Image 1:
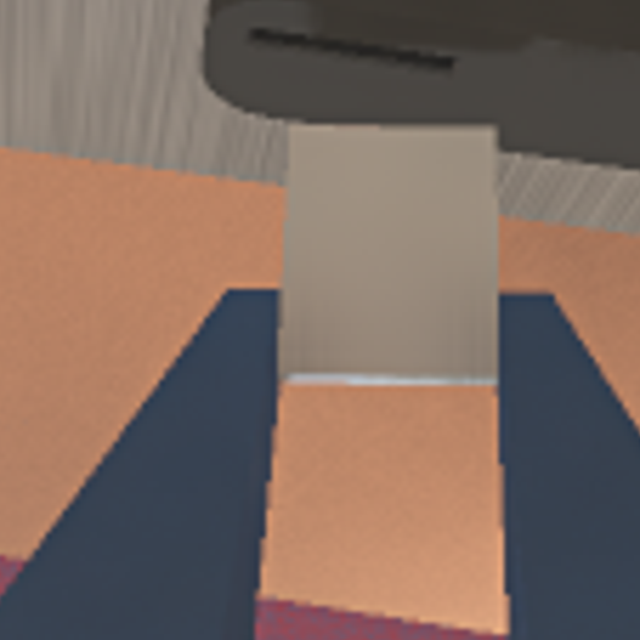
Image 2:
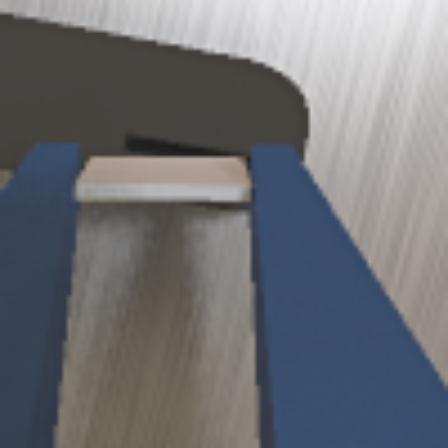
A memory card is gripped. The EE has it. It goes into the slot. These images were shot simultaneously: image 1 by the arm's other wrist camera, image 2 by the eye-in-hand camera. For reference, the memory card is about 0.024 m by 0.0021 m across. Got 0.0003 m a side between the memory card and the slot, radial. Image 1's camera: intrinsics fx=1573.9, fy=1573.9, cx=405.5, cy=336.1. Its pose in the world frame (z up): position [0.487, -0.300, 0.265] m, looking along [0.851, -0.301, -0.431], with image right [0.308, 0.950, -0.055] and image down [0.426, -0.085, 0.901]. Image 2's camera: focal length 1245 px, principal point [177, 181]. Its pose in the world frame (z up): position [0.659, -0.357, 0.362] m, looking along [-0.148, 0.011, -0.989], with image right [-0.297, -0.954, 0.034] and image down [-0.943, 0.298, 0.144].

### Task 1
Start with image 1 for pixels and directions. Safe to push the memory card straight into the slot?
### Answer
No. Swing the memory card's rear end 2° to the left, pivoting on its leading end. Roll it 10° clockwise, as seen from its rear end. Move the memory card 0.54 cm to the left. Then push it straight in.
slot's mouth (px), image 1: [353, 52]
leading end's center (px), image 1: [392, 130]
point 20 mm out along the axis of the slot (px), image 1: [341, 195]
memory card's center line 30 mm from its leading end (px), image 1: [388, 364]
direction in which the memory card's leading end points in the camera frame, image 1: [0.01, -0.91, 0.42]
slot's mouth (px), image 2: [197, 156]
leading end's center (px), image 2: [167, 163]
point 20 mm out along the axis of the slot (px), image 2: [203, 172]
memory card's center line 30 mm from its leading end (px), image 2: [163, 190]
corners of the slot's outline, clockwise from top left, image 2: [127, 135], [269, 161], [266, 176], [124, 150]
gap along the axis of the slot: 1.07 cm
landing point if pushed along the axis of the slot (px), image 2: [165, 155]
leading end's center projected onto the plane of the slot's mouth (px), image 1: [398, 54]
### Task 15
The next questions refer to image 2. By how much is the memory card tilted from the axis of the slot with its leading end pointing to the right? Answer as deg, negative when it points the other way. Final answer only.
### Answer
2
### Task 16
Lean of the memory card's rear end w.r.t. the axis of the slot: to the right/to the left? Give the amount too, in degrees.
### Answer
left, 2°
